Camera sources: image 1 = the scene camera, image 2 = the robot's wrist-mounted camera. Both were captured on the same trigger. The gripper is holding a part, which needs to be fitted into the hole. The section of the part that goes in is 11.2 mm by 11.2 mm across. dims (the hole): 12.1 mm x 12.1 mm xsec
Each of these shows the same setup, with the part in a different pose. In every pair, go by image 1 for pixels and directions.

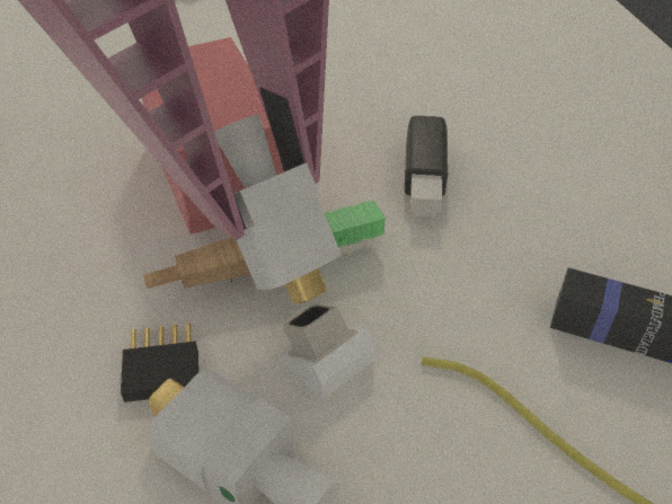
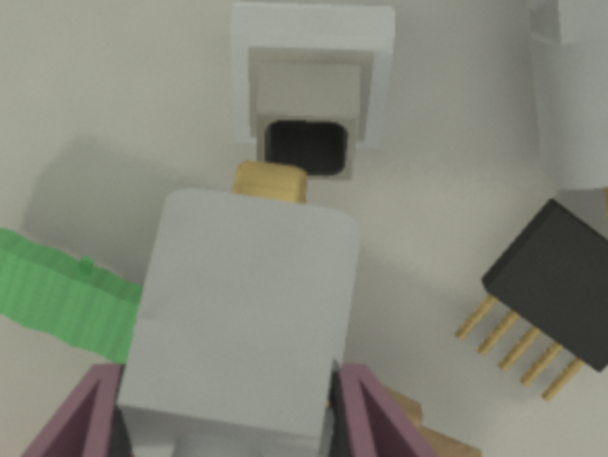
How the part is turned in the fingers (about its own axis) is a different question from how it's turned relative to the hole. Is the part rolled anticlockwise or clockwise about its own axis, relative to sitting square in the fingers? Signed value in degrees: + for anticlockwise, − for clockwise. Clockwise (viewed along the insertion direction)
+1
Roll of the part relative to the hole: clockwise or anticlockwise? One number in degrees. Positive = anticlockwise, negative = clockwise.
-2
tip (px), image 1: (310,296)
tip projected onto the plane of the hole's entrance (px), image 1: (315,308)
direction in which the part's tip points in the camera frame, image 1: [0.39, 0.91, 0.13]

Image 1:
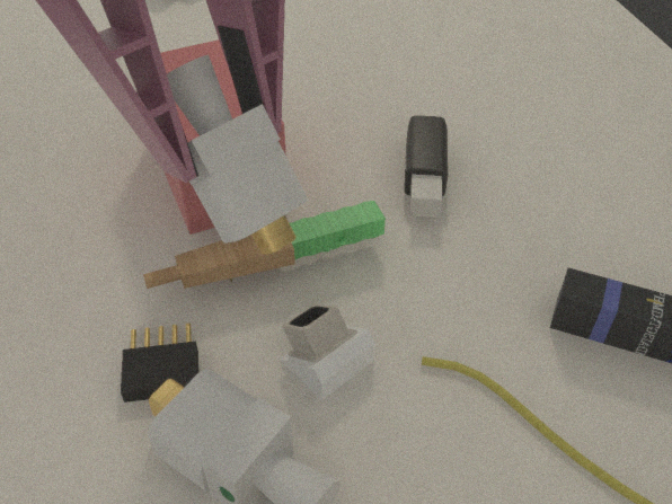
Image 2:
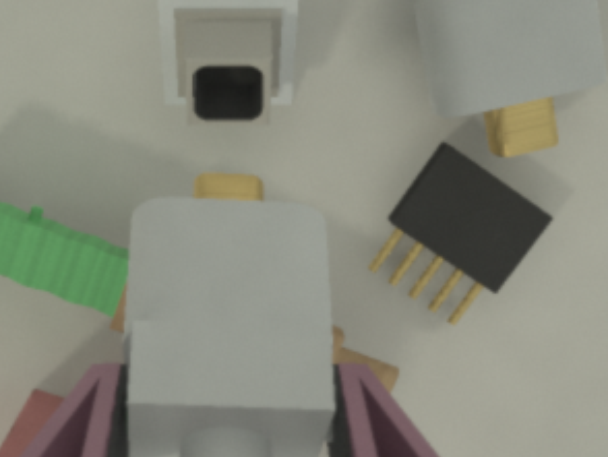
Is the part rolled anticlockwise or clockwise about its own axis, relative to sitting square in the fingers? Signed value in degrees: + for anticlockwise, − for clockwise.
-4
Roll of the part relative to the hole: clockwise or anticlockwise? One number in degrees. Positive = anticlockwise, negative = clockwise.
-4
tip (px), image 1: (279,246)
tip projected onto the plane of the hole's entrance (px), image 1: (313,316)
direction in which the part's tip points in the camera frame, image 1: [0.45, 0.87, 0.19]

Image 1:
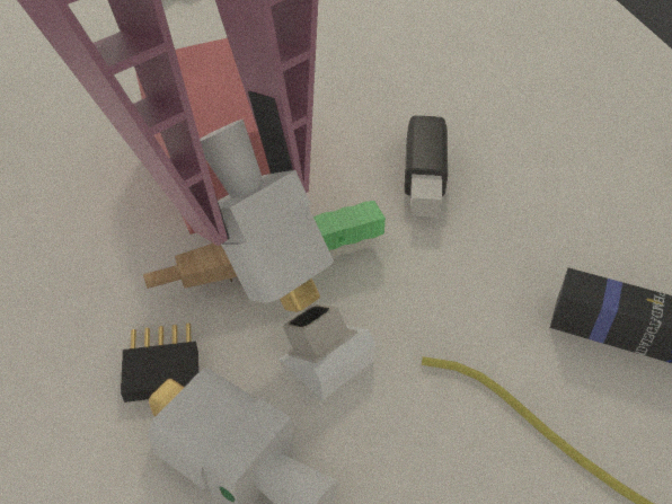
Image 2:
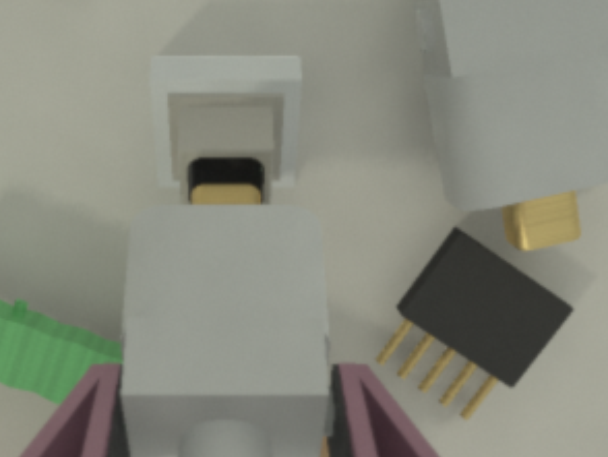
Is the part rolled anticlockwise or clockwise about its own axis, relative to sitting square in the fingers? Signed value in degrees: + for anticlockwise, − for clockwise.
0
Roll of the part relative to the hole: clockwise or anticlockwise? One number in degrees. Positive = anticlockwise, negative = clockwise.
0
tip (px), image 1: (302,303)
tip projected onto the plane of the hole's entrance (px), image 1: (309,316)
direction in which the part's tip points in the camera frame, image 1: [0.41, 0.87, 0.28]
